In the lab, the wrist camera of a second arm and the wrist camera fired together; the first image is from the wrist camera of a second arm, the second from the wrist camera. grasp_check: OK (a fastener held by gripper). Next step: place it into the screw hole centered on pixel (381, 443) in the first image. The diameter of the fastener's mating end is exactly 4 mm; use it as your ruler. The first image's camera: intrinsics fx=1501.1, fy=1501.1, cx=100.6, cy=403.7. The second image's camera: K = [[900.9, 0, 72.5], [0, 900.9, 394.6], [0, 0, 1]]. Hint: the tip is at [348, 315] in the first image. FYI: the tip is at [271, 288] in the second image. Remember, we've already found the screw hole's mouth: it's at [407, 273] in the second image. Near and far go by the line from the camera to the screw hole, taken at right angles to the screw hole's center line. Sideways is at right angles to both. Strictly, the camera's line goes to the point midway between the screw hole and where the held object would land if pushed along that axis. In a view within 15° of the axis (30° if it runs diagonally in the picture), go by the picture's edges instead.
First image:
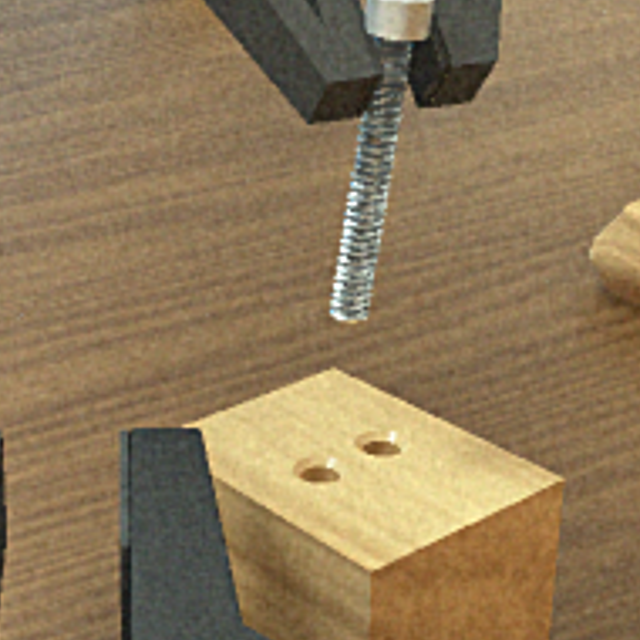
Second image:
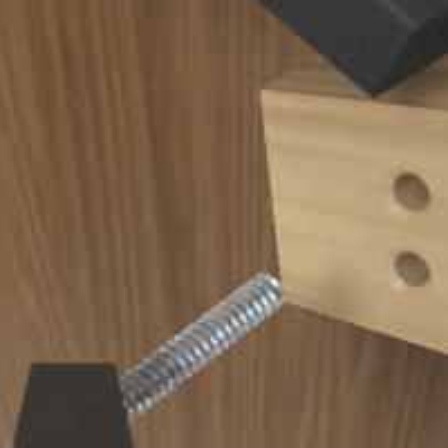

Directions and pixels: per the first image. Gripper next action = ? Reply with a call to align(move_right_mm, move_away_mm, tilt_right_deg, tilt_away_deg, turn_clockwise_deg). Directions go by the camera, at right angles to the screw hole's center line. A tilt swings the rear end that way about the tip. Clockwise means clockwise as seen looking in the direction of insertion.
align(3.9, 7.2, -8, 0, 0)
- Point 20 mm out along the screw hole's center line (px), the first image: [386, 279]
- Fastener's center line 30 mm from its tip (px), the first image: [396, 27]
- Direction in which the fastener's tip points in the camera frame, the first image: [-0.07, 0.88, 0.47]
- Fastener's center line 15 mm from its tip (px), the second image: [159, 374]
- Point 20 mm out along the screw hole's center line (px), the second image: [291, 365]
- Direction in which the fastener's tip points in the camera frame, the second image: [0.77, -0.57, 0.30]
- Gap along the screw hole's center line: 19 mm
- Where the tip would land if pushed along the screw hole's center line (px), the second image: [385, 205]
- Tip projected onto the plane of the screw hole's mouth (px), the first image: [345, 473]
